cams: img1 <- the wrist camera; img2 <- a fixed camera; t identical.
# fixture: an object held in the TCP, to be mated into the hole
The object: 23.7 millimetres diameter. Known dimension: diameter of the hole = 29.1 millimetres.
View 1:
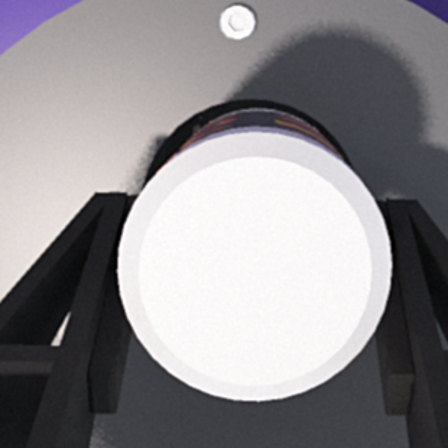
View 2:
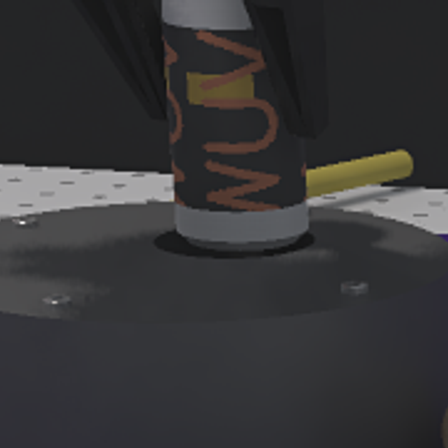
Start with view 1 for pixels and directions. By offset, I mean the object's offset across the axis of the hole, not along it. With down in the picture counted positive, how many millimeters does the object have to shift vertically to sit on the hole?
1.5 mm

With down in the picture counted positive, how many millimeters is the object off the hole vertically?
-1.5 mm

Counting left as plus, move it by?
0.9 mm

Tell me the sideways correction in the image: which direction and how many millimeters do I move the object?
Left, 0.9 mm

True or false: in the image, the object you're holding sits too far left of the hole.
False
